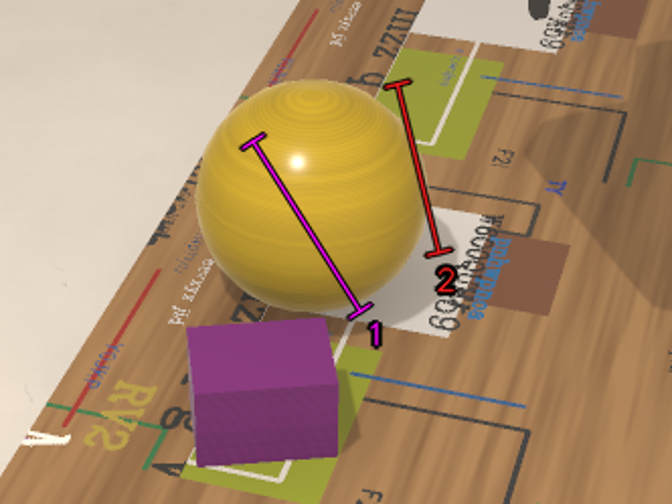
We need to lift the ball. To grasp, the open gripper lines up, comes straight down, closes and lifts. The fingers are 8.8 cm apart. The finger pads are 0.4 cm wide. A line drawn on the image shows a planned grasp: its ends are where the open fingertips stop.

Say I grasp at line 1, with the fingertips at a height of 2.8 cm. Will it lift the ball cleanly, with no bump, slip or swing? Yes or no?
Yes
